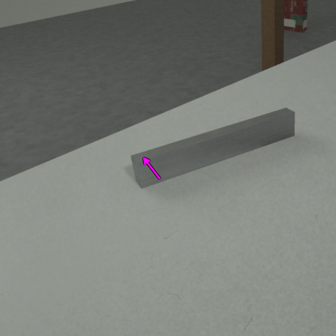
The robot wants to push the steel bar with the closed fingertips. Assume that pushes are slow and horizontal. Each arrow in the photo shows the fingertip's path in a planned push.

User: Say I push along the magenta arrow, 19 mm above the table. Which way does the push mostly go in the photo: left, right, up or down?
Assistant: up

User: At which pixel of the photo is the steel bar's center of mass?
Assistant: (219, 144)

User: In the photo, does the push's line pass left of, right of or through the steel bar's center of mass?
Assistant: Left of it

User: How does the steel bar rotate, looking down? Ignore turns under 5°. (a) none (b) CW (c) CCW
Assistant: b
